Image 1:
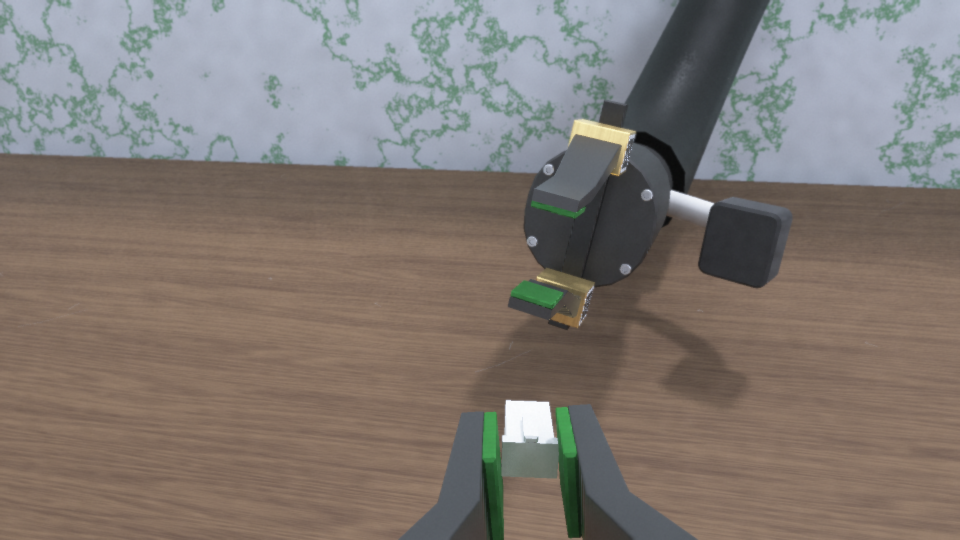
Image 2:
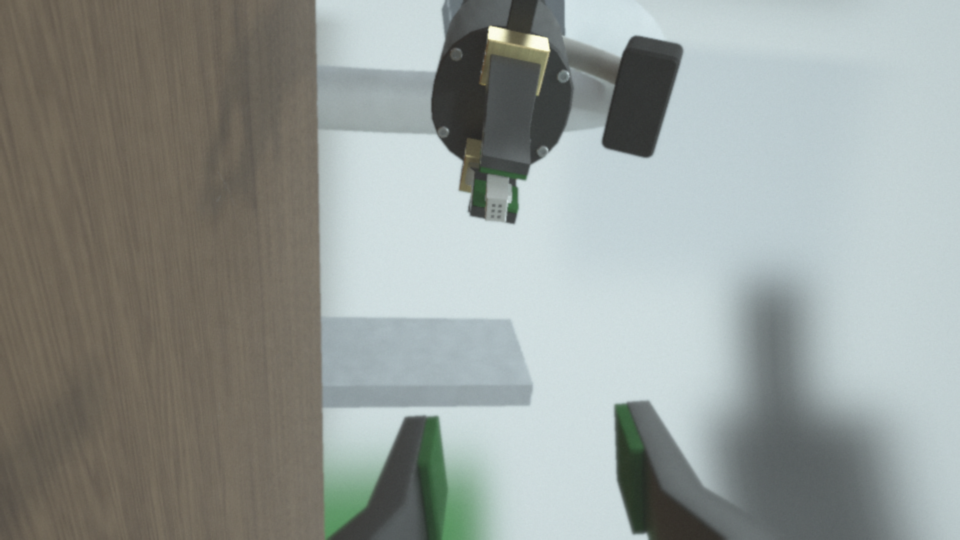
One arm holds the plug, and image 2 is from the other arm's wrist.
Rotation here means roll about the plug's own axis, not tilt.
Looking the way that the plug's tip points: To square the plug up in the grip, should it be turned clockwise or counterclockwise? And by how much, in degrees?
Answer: counterclockwise, 7°
